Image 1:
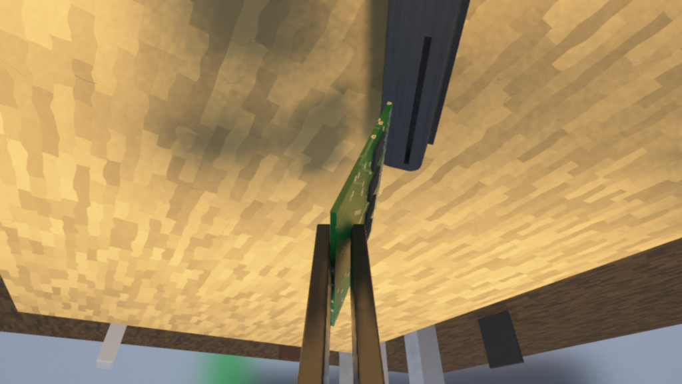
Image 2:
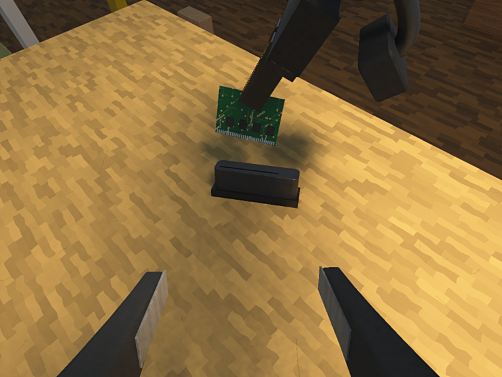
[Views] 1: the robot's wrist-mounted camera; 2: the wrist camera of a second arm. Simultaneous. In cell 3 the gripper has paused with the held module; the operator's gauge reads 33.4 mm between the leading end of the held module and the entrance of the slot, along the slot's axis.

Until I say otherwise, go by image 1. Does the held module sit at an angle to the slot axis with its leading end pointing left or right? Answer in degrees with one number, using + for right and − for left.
+2.2
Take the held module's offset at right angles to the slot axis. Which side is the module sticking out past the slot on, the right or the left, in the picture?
left
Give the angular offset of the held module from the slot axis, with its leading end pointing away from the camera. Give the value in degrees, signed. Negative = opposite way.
+6.5
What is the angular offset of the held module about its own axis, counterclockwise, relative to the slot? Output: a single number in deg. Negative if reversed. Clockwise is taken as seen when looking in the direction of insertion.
-1.3
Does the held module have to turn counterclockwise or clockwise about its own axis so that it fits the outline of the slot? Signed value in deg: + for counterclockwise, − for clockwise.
+1.3
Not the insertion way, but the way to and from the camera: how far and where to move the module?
6.3 mm closer to the camera
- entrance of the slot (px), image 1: [415, 112]
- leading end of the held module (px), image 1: [379, 175]
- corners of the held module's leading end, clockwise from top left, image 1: [387, 104], [392, 105], [373, 225], [370, 224]
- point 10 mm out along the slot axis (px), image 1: [409, 127]
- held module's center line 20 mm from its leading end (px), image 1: [362, 213]
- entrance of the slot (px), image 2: [248, 169]
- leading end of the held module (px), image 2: [245, 138]
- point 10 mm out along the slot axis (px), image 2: [248, 161]
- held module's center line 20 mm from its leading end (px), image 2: [247, 120]
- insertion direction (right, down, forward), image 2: [-0.02, 0.83, 0.56]
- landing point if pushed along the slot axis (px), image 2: [244, 166]
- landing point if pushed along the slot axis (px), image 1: [400, 119]
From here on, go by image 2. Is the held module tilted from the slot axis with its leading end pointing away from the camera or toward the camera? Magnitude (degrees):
0.2° away
